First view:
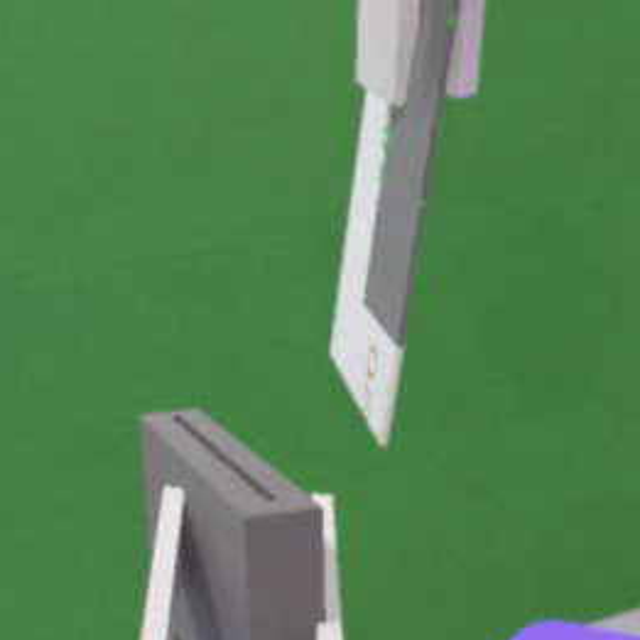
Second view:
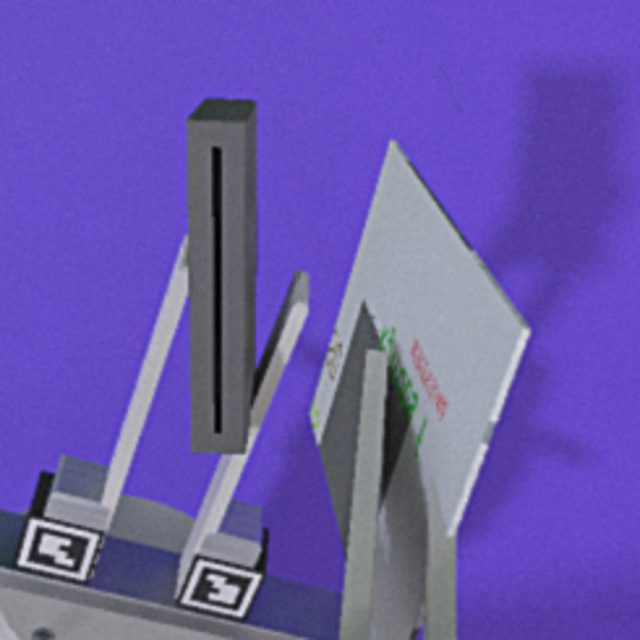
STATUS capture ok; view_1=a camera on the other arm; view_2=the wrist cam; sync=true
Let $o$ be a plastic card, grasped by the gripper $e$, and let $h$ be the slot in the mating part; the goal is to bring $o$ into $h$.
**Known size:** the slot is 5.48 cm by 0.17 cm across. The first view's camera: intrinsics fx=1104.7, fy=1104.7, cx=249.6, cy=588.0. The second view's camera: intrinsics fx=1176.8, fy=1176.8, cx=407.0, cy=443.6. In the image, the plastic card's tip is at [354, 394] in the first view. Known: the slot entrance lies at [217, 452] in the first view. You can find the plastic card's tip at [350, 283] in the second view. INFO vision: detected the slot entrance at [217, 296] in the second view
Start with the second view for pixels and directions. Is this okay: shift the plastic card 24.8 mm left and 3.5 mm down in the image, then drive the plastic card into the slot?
No. Tilt the plastic card's back end 7 degrees left and 6 degrees up in the image, pivoting on its tip. Twist it 13 degrees counterclockwise, as seen from its back end. Then make that move, and push it straight in.
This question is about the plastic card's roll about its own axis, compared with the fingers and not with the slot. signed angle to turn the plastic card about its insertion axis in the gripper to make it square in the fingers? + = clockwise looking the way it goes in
-14°
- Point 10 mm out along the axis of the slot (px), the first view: [213, 386]
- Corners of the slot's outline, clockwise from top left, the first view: [171, 417], [180, 416], [277, 498], [265, 500]
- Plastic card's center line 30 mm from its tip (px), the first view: [384, 197]
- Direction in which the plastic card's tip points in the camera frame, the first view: [-0.11, 0.90, 0.42]
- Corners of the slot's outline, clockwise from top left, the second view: [211, 150], [221, 150], [222, 430], [213, 430]
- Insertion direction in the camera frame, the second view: [-0.07, -0.37, 0.92]
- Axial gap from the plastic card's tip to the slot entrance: 5.6 mm
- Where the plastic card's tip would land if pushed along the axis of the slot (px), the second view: [350, 276]
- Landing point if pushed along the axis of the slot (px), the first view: [354, 428]
